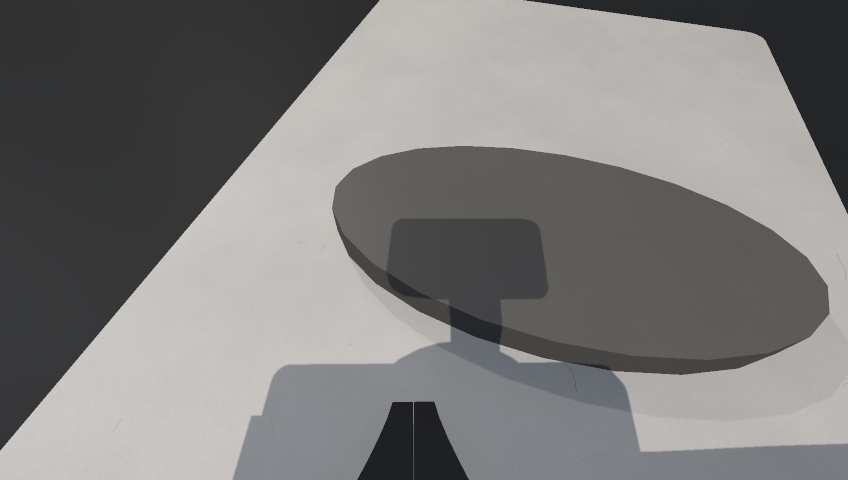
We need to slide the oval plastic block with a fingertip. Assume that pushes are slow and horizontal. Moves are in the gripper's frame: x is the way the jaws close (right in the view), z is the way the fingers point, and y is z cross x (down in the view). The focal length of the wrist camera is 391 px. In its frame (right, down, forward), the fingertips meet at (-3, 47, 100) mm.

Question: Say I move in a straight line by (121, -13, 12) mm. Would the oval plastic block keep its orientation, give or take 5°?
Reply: Yes

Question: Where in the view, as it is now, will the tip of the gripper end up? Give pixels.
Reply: (834, 355)

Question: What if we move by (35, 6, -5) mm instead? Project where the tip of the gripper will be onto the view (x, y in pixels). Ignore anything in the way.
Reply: (557, 462)

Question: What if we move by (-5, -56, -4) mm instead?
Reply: (392, 205)
